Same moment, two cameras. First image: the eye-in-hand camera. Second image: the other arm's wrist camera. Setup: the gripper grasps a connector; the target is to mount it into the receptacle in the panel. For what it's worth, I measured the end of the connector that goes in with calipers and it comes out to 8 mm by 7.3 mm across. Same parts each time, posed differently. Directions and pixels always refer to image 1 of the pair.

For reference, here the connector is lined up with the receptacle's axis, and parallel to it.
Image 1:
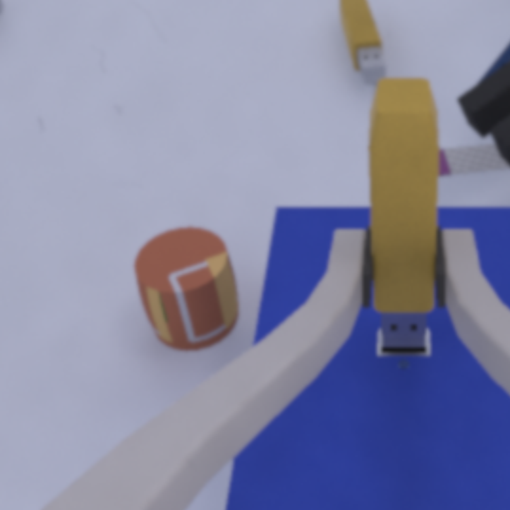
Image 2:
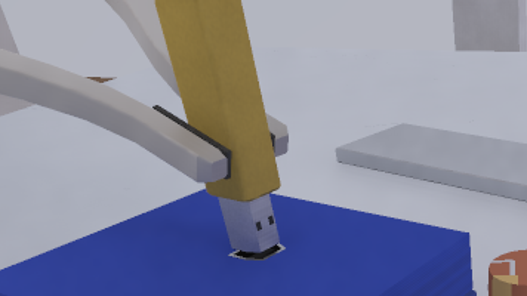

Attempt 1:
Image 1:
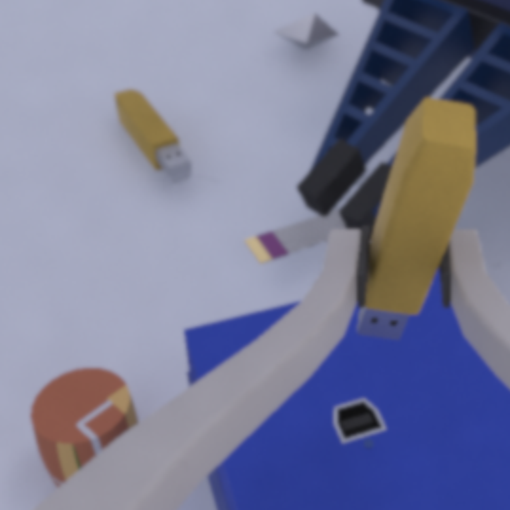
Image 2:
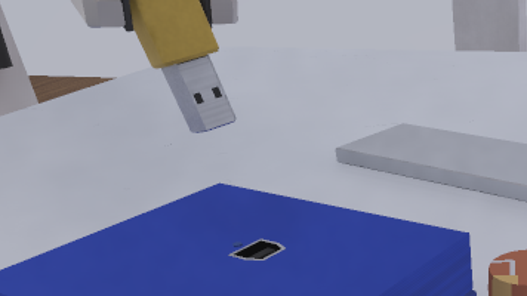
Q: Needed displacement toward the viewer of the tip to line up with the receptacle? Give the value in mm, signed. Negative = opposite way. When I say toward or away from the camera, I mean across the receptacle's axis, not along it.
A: +2
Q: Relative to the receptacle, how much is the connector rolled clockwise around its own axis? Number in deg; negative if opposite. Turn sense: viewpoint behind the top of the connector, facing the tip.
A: +23
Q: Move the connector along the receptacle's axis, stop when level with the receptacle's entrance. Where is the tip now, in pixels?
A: (371,411)

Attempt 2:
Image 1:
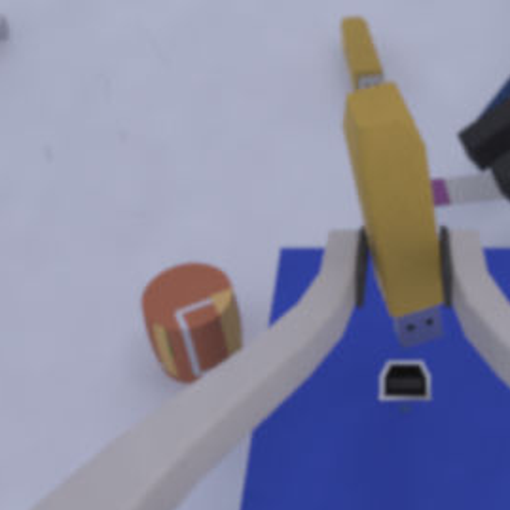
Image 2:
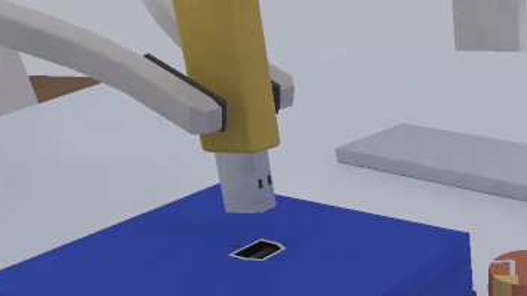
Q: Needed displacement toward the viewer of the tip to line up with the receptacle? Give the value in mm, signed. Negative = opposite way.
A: +4
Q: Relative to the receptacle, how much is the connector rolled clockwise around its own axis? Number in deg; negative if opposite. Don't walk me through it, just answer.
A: -16
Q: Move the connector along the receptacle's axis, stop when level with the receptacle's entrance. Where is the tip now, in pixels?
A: (416,364)

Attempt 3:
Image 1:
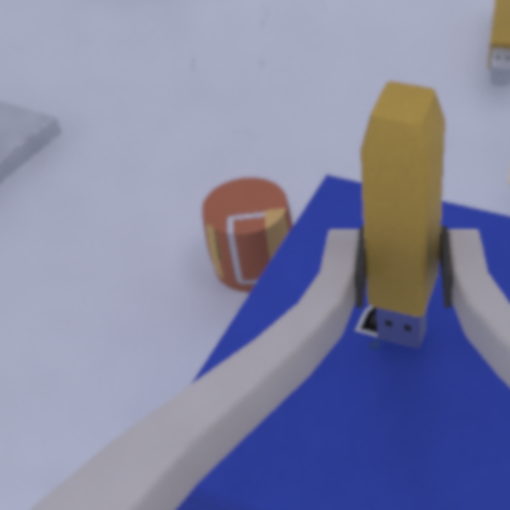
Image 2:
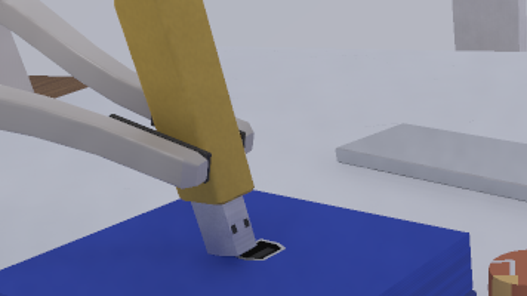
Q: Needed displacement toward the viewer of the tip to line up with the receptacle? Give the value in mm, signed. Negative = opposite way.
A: -4
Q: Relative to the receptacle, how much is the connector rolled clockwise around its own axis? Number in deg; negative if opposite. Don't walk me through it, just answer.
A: -3
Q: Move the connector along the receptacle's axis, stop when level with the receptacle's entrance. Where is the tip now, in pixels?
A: (403,334)

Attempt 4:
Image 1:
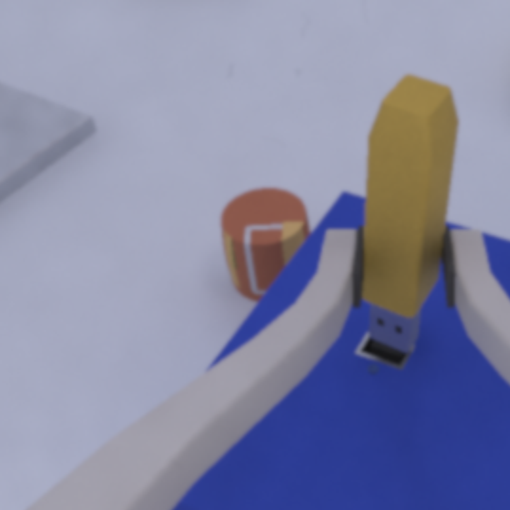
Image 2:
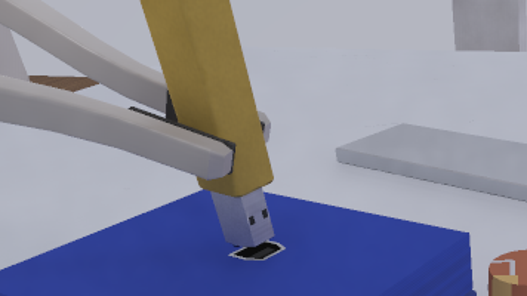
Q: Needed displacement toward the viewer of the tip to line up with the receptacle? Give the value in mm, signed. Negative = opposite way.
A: 0
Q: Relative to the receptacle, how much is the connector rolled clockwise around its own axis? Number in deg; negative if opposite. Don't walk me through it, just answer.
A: +2
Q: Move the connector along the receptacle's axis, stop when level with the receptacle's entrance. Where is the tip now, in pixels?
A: (396,344)

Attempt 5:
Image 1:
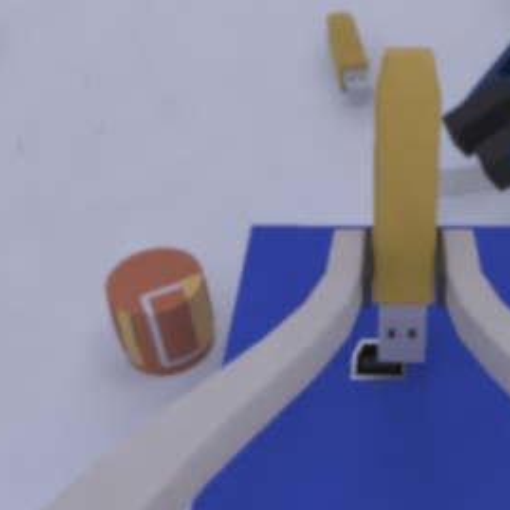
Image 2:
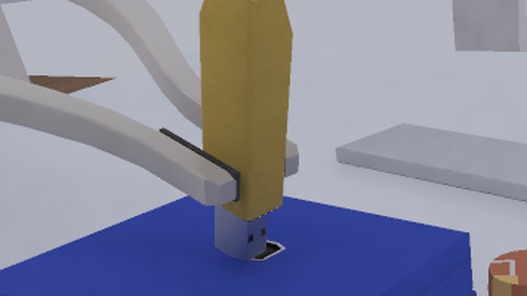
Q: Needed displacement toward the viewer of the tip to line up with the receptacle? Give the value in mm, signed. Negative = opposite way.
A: 0
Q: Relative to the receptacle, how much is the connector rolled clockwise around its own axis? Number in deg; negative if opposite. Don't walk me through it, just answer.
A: 0
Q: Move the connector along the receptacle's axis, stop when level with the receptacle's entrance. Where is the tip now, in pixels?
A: (401,360)
